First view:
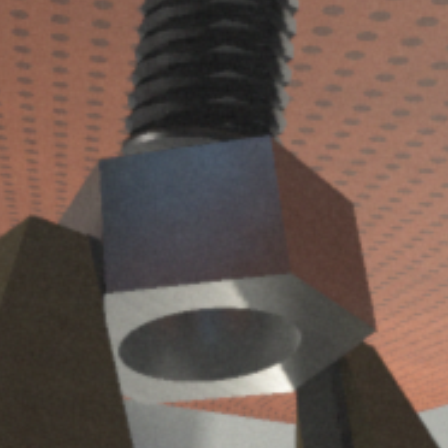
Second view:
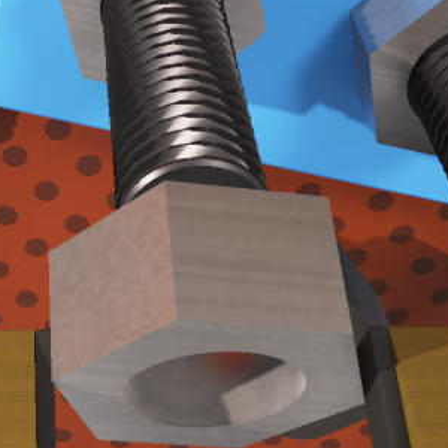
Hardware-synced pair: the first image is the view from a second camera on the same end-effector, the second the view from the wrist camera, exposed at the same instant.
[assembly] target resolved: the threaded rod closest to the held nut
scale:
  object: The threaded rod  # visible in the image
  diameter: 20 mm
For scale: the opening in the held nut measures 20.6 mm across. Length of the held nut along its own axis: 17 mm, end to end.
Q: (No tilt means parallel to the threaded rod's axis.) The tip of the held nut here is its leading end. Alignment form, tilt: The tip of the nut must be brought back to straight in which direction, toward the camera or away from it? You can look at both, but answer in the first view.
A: The tip must be brought back 15.1° toward the camera.
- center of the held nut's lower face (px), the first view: x=194, y=220
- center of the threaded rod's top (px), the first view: x=199, y=163
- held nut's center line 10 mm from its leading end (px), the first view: x=202, y=293
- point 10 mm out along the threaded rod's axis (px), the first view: x=190, y=241
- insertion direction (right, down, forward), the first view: [0.15, -0.96, 0.21]
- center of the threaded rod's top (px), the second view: x=194, y=225
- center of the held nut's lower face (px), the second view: x=198, y=263
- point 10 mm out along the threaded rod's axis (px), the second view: x=202, y=277
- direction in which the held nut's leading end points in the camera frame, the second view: [0.00, -0.88, 0.48]
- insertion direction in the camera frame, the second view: [0.03, -0.68, 0.73]
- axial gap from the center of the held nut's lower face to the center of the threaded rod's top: 7.2 mm
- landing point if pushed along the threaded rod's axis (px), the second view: x=193, y=226
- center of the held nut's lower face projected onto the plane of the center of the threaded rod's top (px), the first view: x=201, y=164

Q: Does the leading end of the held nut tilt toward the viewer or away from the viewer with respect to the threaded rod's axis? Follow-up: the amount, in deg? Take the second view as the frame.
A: toward, 18.5°

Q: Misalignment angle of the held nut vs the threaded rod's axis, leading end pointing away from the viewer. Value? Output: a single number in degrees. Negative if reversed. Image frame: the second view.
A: -18.5
